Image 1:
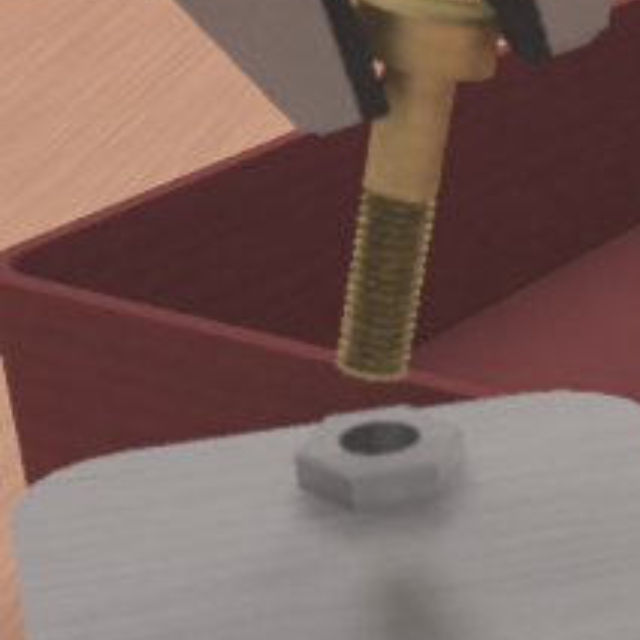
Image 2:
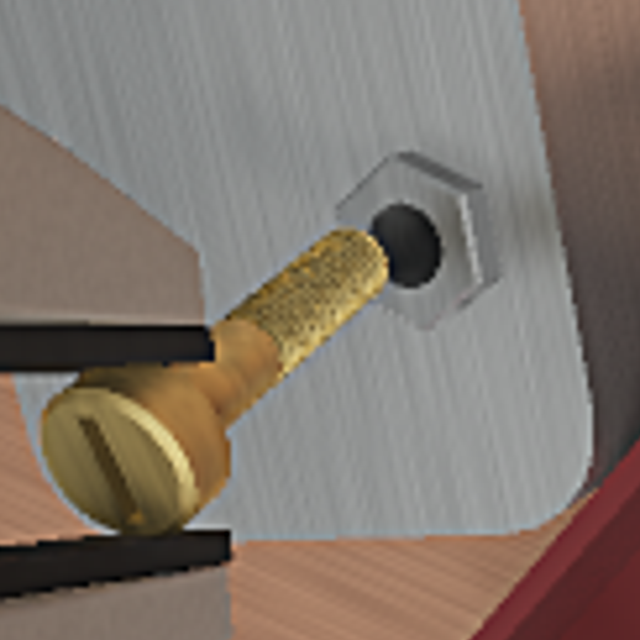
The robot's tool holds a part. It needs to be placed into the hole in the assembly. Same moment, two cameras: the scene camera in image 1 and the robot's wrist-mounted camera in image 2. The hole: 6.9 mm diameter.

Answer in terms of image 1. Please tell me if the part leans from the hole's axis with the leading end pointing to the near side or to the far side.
Near side

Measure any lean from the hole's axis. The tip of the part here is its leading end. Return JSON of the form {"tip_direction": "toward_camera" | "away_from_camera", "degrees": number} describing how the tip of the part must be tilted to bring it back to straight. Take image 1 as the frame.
{"tip_direction": "away_from_camera", "degrees": 2}

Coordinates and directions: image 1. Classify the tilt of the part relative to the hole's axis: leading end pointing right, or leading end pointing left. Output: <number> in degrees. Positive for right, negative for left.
-14

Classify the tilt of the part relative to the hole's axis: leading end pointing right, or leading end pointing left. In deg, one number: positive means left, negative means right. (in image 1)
14
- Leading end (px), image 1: (371, 368)
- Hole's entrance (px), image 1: (379, 437)
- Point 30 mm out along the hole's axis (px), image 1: (340, 93)
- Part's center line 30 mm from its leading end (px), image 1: (428, 15)
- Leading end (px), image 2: (356, 260)
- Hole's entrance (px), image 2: (405, 246)
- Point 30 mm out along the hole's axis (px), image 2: (155, 327)
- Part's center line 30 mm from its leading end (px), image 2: (124, 459)
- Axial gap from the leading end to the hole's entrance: 6.5 mm
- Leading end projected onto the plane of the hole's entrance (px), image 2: (402, 245)
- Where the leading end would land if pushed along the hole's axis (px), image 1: (379, 439)
